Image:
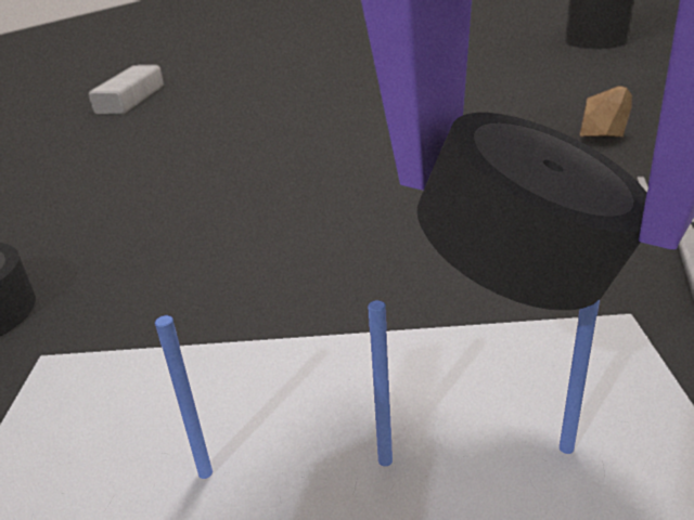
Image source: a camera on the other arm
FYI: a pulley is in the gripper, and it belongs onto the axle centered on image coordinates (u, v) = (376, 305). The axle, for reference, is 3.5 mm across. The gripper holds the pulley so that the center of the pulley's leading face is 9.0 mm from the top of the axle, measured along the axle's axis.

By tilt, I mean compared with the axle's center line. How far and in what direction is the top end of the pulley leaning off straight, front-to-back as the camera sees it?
2° toward the camera

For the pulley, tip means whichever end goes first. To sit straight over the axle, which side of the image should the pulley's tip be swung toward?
Right

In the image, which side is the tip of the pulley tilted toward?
Left

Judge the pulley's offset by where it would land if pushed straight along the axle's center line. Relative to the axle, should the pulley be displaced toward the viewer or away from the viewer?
Toward the viewer

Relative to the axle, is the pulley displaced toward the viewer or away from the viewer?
Away from the viewer
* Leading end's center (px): (509, 243)
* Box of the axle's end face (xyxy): [368, 300, 385, 310]
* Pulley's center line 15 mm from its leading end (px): (545, 180)
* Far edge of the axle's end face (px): (377, 300)
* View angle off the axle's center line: 54 degrees
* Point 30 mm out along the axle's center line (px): (369, 165)
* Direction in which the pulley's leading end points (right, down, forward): [-0.29, 0.77, 0.57]
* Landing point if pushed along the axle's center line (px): (506, 281)
